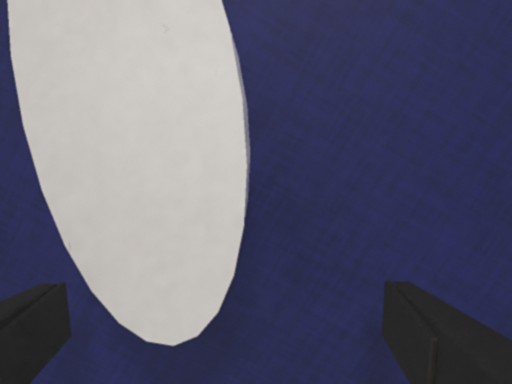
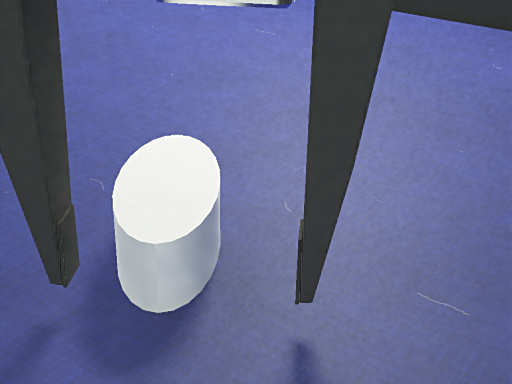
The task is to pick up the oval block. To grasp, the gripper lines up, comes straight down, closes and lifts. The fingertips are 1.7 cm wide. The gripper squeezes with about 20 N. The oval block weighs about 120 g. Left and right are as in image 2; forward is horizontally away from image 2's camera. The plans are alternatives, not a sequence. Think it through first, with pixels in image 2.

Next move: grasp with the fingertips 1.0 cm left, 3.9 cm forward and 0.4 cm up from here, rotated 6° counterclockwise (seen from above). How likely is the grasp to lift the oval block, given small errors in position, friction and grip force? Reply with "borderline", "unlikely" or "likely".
Open fingertips: (66, 225) and (270, 228)
Their height above the table: 2.0 cm
Way in: clear.
The fingers overlap it by 1.4 cm from their tips.
Width at the pads: 4.5 cm
Once gripped, the pads press on it head-on.
Weight: about 120 g
Center of mass: (169, 213), 1.8 cm horizontally from the middle of where it's gripped
The pads can hold that.
Answer: likely

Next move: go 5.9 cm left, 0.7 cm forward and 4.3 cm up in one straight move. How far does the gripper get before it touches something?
Path of the gripper's tip: (183, 284) to (30, 180)
Height above the table: 1.5 cm to 5.8 cm
Nothing is in the way.
Answer: All the way

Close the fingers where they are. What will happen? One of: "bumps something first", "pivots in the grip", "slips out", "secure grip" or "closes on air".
Open fingertips: (73, 276) and (296, 292)
Their height above the table: 1.5 cm
Way in: clear.
The fingers overlap it by 1.8 cm from their tips.
They meet a corner or a slope.
That's too steep for friction to hold.
Answer: slips out
